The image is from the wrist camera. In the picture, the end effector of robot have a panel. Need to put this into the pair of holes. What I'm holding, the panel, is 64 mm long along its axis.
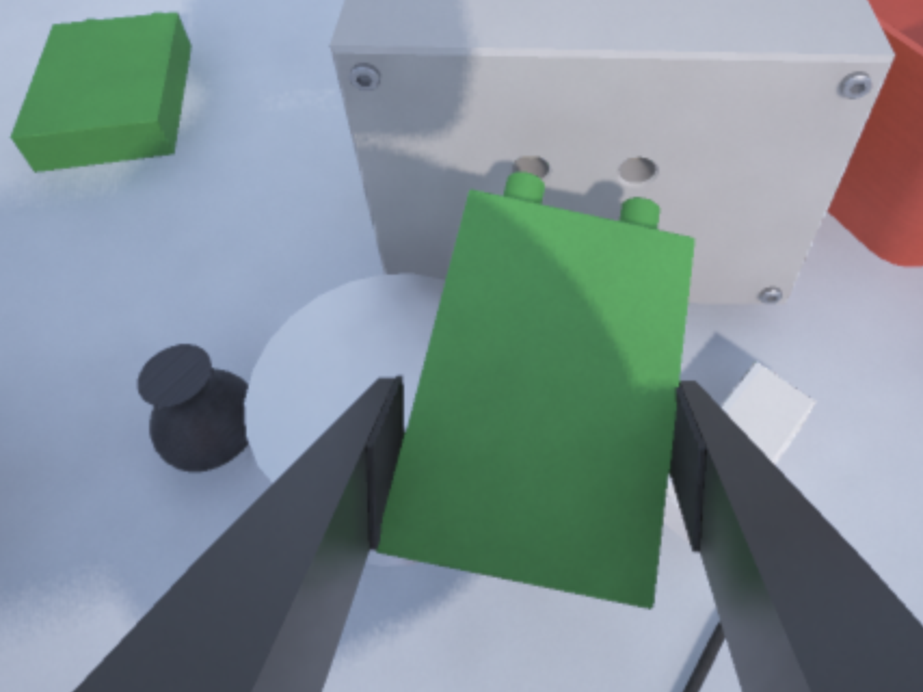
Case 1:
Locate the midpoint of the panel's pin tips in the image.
(584, 192)

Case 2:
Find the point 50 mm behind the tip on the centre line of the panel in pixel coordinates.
(530, 477)

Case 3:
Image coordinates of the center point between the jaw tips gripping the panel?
(537, 420)

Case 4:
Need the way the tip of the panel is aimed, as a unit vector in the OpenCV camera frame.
[0.18, -0.88, 0.43]

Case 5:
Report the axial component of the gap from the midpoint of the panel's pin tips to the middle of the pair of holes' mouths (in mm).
12.2 mm

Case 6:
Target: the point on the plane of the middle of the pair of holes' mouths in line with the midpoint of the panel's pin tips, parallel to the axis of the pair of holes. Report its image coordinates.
(582, 146)

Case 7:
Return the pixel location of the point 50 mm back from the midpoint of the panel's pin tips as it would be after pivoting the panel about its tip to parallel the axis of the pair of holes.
(594, 456)

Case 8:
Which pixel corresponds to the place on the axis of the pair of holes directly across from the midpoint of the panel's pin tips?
(585, 217)

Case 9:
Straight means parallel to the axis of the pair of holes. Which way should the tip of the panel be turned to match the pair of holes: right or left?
Left

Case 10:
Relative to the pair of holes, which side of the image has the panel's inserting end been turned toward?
Right

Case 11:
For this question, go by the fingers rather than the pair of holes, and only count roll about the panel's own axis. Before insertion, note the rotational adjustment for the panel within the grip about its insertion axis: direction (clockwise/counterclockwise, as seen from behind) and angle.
Counterclockwise, 5°

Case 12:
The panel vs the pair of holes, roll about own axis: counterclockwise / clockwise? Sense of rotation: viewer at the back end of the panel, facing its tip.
clockwise

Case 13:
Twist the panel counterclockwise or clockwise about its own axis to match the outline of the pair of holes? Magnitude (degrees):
counterclockwise, 6°

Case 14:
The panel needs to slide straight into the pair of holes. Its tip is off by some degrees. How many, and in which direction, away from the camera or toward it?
16 degrees, toward the camera.

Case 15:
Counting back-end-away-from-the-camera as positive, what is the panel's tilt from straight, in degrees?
16 degrees

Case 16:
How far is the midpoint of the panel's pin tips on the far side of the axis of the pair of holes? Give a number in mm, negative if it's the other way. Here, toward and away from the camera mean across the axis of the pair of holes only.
-7.0

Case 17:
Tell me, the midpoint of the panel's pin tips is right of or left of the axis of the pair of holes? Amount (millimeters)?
left, 0.1 mm

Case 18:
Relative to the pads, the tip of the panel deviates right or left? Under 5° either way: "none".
right
